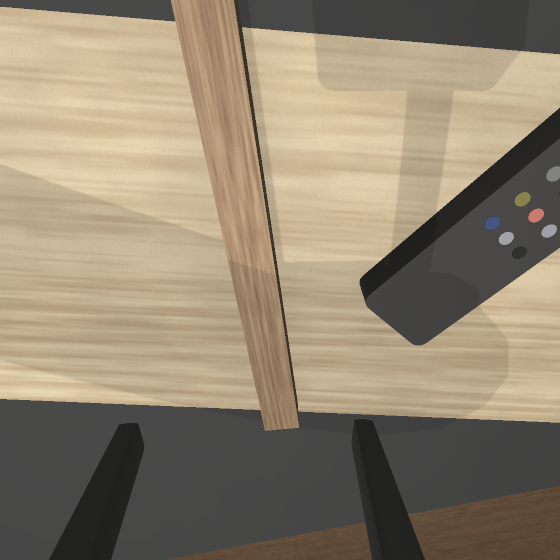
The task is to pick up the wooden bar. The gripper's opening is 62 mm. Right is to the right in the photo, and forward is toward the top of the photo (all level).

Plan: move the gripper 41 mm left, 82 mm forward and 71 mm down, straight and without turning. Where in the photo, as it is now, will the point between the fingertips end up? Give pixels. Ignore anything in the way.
(125, 94)

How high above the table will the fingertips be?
50 mm

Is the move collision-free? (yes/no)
yes
